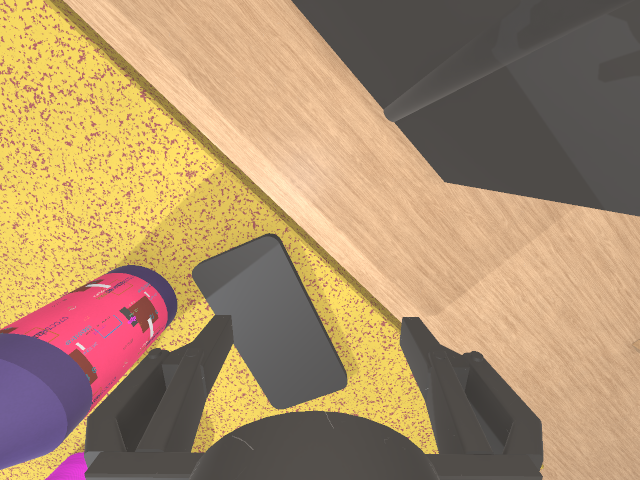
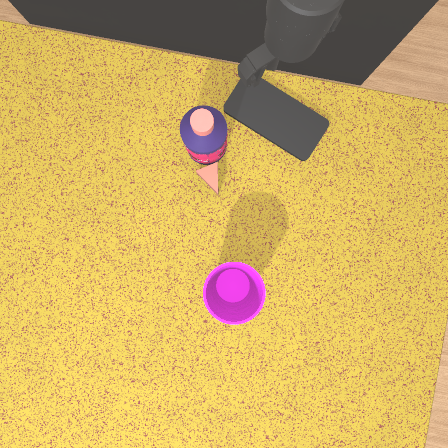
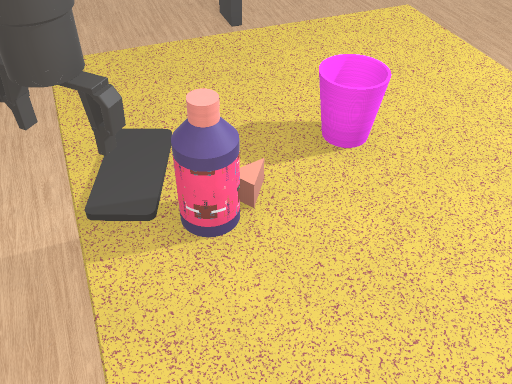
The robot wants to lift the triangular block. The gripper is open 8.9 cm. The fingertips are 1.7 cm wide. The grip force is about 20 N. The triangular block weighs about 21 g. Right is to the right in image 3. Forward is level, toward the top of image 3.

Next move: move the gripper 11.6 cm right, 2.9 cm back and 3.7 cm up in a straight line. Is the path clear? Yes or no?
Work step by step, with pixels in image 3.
Path of the gripper's tip: (67, 137) to (177, 124)
Height above the table: 7.0 cm to 10.7 cm
After 5.9 cm, a finger hits the bottle at (173, 133).
Answer: No
